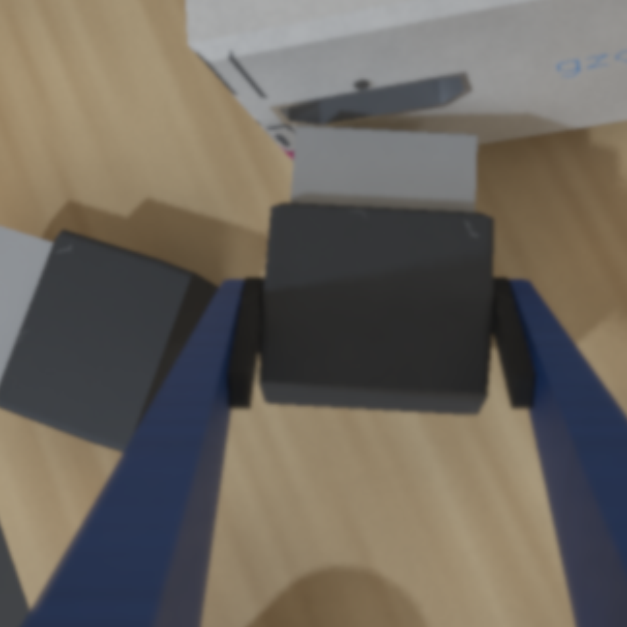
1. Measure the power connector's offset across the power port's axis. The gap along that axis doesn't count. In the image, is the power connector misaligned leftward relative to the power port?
No
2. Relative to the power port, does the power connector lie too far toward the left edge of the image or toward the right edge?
It lies too far toward the right edge.
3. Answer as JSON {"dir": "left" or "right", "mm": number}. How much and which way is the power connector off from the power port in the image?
{"dir": "right", "mm": 1.1}
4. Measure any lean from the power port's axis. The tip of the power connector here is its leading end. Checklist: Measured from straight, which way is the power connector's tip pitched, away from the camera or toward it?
The tip is pitched 5° away from the camera.
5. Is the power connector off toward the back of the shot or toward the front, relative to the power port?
Toward the back
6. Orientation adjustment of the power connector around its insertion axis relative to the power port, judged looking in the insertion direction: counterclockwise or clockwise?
counterclockwise
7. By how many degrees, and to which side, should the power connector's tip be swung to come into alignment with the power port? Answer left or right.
7 degrees, left
